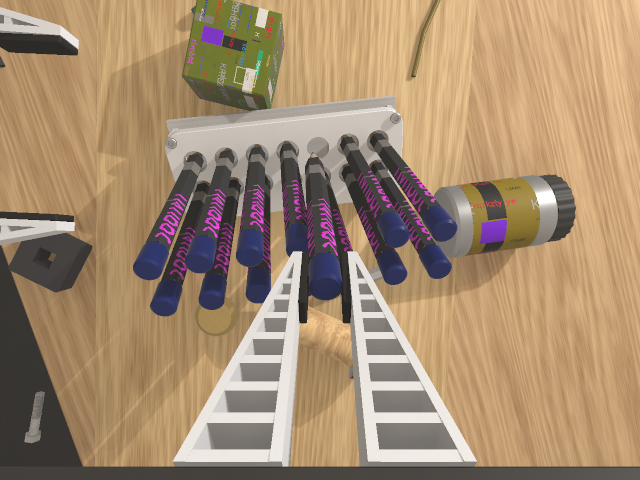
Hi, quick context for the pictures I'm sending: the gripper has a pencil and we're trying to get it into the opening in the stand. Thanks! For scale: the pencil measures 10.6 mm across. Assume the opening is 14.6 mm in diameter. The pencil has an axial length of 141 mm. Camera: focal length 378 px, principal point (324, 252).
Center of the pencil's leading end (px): (312, 153)
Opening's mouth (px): (318, 148)
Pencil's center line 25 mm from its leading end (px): (314, 166)
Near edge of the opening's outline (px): (314, 137)
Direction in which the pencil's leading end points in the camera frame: [-0.06, -0.52, 0.85]
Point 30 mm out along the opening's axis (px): (323, 165)
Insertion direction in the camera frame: [-0.12, -0.56, 0.82]
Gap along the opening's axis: 9.8 mm
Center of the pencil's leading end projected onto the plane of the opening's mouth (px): (311, 147)
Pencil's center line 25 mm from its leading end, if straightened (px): (317, 167)

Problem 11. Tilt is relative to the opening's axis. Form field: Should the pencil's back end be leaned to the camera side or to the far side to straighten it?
The back end should be leaned 3° to the far side.

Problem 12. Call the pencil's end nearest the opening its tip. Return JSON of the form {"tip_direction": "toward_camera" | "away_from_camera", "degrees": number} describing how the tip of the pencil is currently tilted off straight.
{"tip_direction": "away_from_camera", "degrees": 3}

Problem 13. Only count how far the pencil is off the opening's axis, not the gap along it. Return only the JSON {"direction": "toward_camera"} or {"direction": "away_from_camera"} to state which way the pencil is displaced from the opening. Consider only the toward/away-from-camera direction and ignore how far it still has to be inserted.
{"direction": "toward_camera"}

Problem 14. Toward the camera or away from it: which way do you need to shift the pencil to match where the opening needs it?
Away
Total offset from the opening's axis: 4.3 mm
